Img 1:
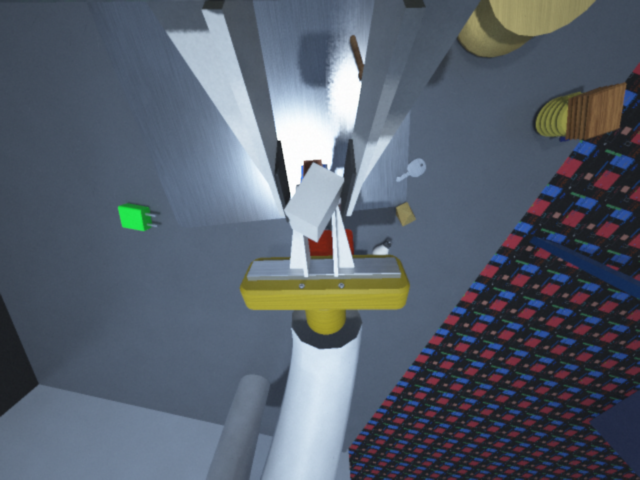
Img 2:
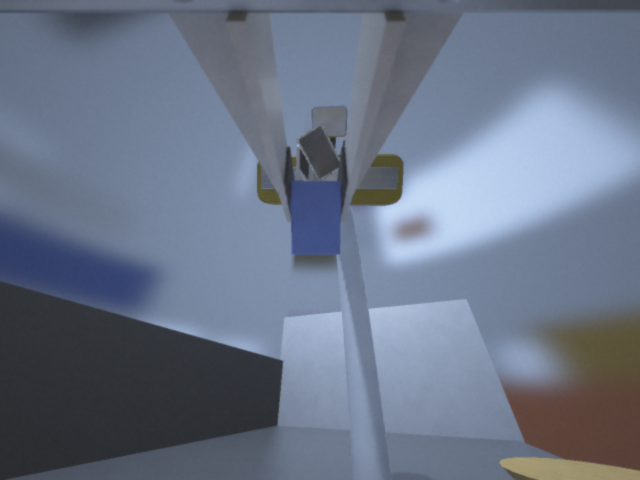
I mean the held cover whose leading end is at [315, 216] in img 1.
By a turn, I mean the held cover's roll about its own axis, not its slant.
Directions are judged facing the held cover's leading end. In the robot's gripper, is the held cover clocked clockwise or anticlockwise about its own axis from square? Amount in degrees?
Anticlockwise, 29 degrees

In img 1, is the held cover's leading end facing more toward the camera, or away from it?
Away
